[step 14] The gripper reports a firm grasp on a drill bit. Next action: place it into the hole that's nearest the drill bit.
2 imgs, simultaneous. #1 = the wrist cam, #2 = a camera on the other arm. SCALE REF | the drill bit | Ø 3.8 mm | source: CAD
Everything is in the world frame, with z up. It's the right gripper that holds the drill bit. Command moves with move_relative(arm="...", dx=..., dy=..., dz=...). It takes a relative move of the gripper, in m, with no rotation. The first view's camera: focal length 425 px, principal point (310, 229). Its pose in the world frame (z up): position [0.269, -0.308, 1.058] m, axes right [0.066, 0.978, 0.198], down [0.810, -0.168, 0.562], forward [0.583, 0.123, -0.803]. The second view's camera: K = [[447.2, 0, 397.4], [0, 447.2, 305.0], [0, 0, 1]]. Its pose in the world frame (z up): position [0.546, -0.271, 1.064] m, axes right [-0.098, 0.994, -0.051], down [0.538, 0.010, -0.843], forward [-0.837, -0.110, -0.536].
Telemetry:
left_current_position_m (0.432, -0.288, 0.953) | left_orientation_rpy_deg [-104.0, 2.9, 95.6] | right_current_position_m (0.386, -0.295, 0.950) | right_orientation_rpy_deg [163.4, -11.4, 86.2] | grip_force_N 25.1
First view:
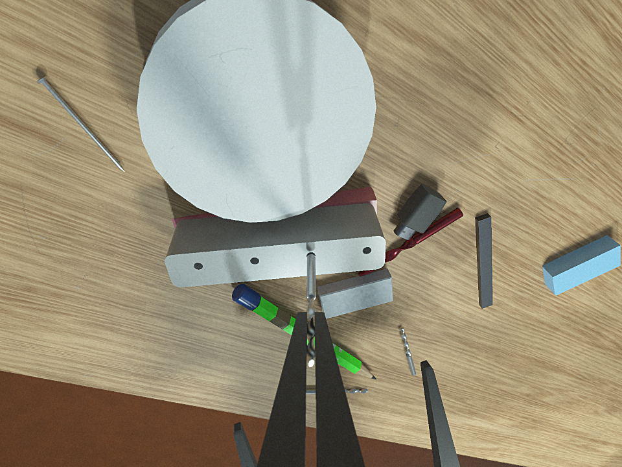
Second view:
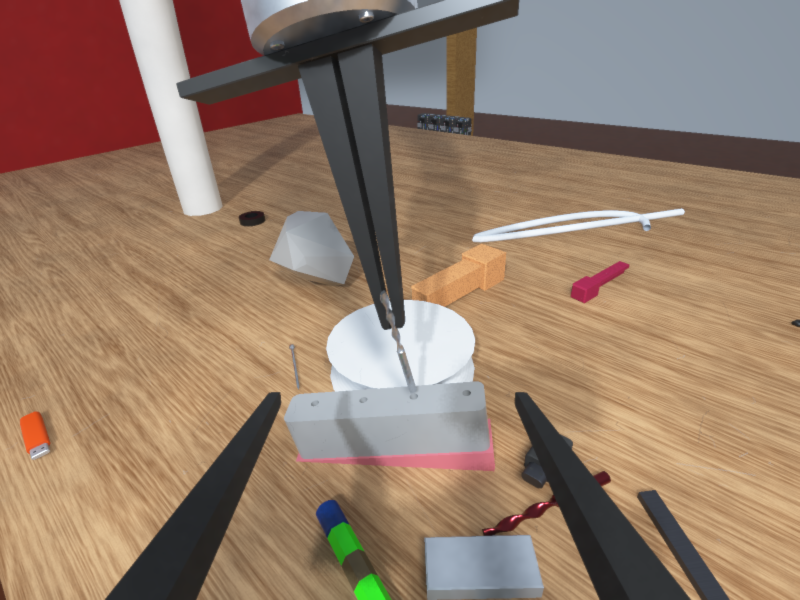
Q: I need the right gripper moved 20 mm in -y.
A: move_relative(arm="right", dx=0.000, dy=-0.020, dz=0.000)
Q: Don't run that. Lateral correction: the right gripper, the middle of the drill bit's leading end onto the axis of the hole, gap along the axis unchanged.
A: move_relative(arm="right", dx=0.001, dy=0.000, dz=0.000)
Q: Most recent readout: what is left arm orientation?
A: [-104.0, 2.9, 95.6]
